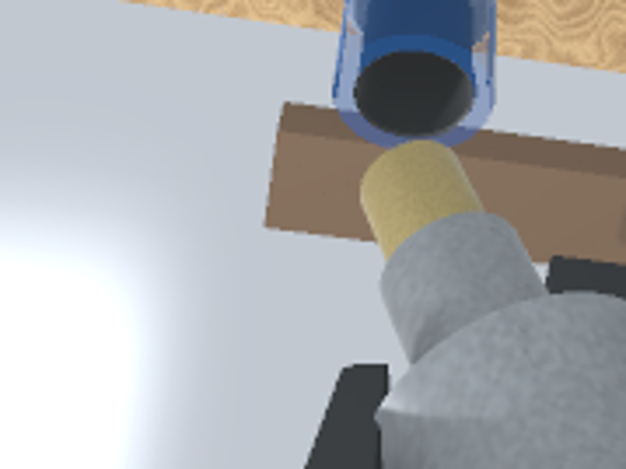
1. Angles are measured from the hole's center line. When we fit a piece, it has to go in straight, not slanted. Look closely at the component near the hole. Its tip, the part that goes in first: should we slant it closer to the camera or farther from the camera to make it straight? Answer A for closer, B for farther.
A
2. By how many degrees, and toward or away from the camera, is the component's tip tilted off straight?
3 degrees, away from the camera.
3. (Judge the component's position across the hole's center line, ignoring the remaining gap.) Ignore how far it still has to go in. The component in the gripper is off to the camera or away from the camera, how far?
Away from the camera, 1.7 mm.
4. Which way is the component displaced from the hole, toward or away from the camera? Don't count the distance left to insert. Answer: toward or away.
away
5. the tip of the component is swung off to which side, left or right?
left
